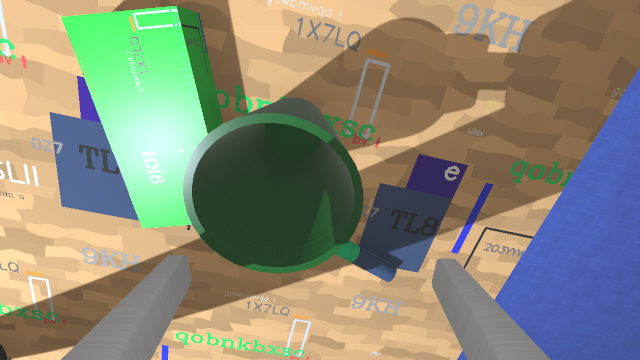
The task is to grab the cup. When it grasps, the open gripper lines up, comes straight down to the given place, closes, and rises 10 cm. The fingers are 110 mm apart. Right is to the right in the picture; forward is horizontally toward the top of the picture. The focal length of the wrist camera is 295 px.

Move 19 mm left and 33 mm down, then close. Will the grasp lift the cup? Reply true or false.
false

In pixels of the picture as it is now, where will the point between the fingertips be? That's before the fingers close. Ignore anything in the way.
(278, 230)

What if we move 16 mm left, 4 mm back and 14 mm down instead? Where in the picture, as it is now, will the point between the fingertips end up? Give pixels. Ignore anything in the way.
(281, 256)

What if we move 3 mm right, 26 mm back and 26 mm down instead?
(319, 275)
